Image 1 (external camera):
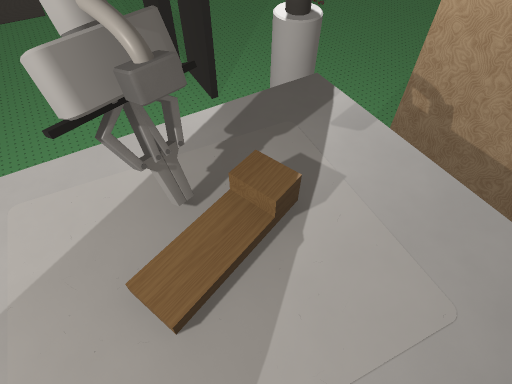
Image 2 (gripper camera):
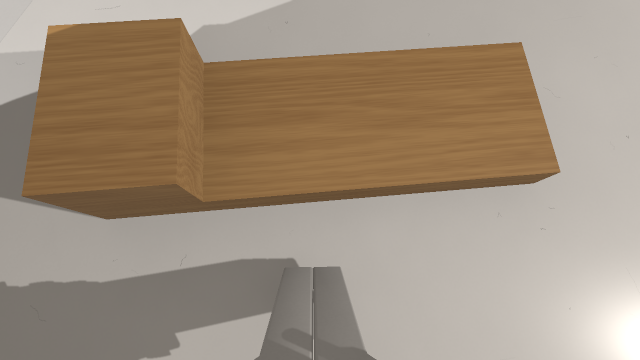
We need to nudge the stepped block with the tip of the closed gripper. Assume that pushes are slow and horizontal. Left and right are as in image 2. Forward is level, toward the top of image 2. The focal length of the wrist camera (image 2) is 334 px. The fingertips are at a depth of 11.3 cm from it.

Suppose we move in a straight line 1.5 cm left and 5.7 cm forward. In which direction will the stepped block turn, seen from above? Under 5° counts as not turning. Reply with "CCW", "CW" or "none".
none
